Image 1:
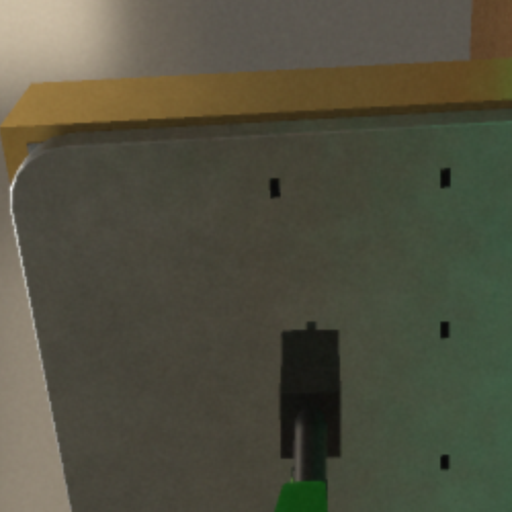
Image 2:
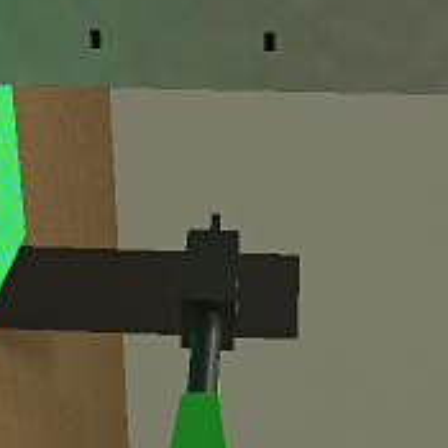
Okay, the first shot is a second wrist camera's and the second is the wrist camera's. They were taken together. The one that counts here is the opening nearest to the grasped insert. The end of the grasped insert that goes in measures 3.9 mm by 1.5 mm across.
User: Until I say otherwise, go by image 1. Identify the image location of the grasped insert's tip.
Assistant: (311, 330)
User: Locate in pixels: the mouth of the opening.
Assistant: (274, 188)
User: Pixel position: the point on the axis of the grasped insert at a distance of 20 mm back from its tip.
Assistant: (310, 411)
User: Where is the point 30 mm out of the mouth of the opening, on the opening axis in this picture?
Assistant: (271, 262)
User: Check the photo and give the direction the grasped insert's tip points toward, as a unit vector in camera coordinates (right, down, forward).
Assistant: [-0.05, -0.34, 0.94]
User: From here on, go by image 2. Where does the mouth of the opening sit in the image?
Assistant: (269, 41)
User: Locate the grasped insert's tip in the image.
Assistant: (216, 220)
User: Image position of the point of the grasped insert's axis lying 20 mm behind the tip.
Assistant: (208, 309)
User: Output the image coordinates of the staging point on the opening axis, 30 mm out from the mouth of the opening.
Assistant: (264, 122)
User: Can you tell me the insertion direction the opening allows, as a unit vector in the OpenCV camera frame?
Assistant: [0.07, -0.55, 0.83]
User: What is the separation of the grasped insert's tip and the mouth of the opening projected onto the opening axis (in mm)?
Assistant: 56
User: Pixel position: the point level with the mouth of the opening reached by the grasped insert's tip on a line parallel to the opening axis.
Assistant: (236, 52)
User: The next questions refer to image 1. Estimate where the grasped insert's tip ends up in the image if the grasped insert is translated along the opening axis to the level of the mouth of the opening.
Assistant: (306, 175)
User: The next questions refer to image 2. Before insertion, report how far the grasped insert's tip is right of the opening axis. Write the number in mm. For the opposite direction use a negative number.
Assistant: -7
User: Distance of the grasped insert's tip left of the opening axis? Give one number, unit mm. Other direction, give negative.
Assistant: 7
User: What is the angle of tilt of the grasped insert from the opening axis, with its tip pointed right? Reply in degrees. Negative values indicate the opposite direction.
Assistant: -1
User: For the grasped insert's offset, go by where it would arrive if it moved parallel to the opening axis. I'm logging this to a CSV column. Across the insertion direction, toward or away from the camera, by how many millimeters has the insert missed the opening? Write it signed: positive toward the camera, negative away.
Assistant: -3
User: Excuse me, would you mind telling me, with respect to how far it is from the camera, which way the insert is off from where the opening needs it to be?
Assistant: Too far from the camera
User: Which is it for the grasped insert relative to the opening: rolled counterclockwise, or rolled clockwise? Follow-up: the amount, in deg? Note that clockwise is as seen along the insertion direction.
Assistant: Hard to tell from this view: probably between 28 degrees clockwise and 1 degree counterclockwise. A closer look or another angle would help.
